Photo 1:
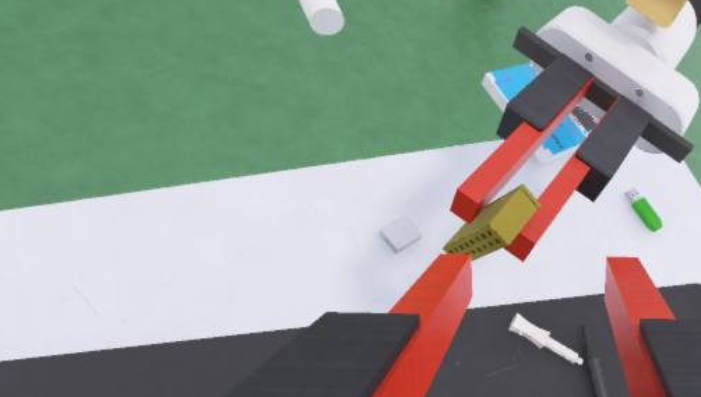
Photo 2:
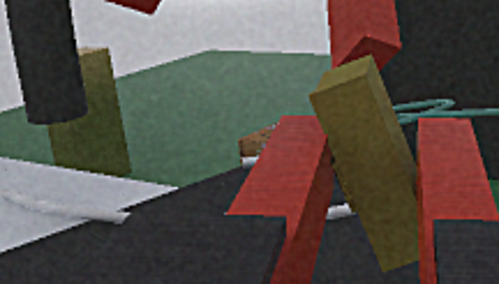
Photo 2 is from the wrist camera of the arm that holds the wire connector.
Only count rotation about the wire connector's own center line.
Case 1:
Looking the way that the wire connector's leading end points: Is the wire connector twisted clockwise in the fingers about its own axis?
No

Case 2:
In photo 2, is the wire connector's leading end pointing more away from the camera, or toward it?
Away

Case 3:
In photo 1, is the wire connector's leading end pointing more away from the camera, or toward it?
Toward

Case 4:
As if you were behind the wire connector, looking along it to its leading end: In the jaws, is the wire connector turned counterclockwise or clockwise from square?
Counterclockwise
